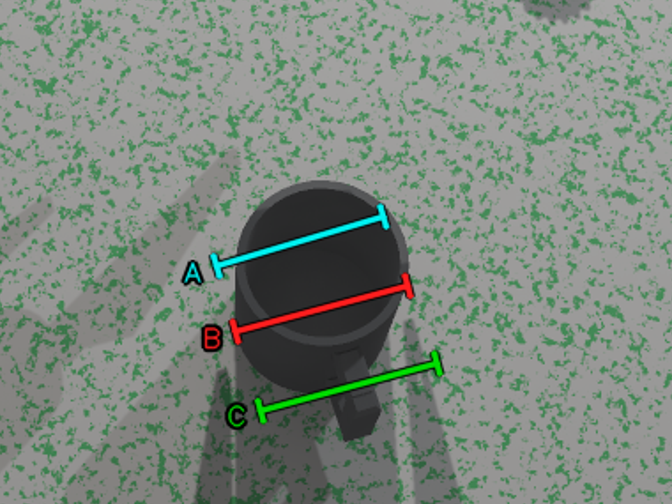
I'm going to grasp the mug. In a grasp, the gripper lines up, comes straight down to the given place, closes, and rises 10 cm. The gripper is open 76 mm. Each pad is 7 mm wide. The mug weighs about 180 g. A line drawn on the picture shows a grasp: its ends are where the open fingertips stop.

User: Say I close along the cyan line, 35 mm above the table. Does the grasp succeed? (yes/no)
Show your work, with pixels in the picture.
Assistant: Open fingertips: (216, 265) and (383, 216)
Way in: clear.
The fingers overlap it by 47 mm from their tips.
They meet a corner or a slope.
That's too steep for friction to hold.
Answer: no
